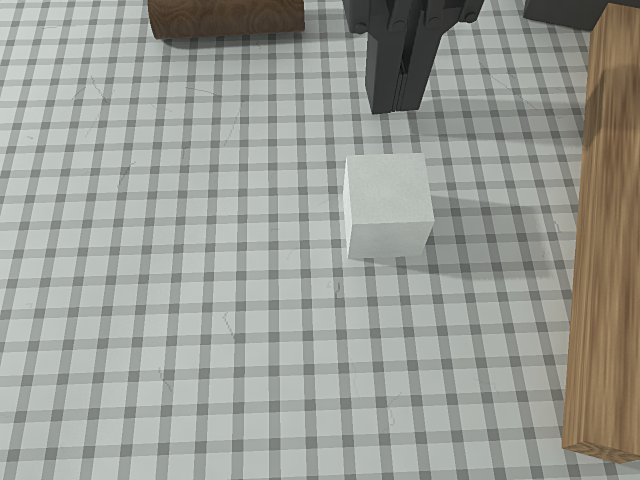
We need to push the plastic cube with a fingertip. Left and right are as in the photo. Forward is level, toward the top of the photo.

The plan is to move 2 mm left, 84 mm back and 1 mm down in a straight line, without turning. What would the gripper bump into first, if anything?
The plastic cube
